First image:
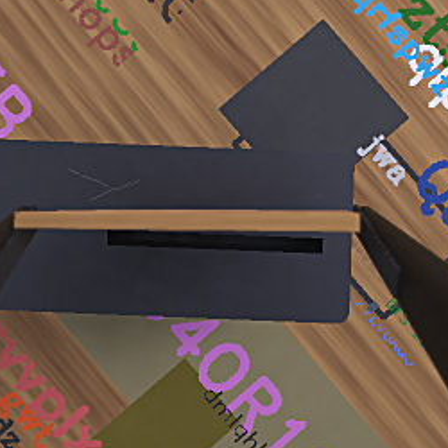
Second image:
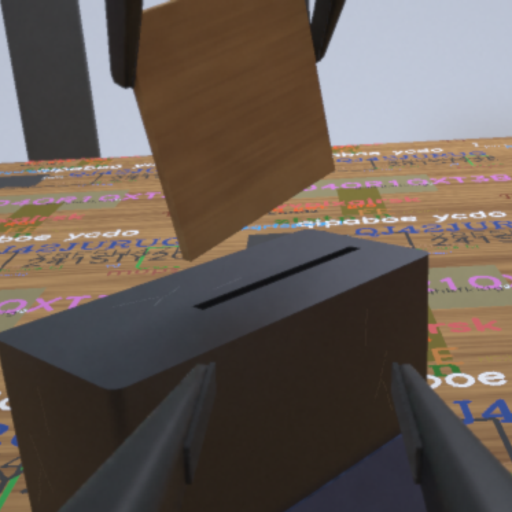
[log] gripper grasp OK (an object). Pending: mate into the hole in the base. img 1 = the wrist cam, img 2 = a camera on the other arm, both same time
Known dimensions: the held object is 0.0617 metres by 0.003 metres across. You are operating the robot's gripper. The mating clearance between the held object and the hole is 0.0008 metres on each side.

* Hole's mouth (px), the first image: (215, 241)
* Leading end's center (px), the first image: (228, 215)
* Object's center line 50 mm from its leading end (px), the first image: (188, 220)
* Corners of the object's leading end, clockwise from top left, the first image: (118, 209), (346, 210), (346, 222), (118, 220)
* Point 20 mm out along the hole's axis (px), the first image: (217, 247)
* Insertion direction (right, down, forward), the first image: [0.00, 0.02, 1.00]
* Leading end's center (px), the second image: (265, 211)
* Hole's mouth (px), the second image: (283, 274)
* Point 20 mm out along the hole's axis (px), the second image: (279, 204)
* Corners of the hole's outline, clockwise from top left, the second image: (191, 306), (349, 246), (361, 248), (203, 310)
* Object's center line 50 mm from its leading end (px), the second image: (222, 26)
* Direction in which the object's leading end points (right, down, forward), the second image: [0.19, 0.85, 0.50]
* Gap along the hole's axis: 1.62 cm
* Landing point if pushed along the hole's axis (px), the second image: (269, 267)
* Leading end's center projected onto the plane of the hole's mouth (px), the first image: (225, 213)

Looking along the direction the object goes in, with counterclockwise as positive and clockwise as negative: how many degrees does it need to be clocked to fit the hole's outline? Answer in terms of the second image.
-2.3°

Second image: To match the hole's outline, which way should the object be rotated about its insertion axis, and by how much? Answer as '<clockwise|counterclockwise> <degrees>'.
clockwise 2.3

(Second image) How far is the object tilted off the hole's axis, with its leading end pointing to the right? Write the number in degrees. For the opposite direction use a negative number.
+8.6

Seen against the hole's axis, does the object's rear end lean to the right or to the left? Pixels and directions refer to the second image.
Left

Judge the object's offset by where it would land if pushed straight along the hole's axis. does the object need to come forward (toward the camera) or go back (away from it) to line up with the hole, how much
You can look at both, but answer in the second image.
forward, 7.9 mm

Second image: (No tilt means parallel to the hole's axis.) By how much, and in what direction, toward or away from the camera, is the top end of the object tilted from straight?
7.7° toward the camera

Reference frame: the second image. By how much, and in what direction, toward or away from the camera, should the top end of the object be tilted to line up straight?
7.7° away from the camera

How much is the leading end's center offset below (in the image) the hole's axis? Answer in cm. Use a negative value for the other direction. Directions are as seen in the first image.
-0.82

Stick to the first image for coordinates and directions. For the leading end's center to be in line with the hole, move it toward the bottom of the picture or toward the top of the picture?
Down
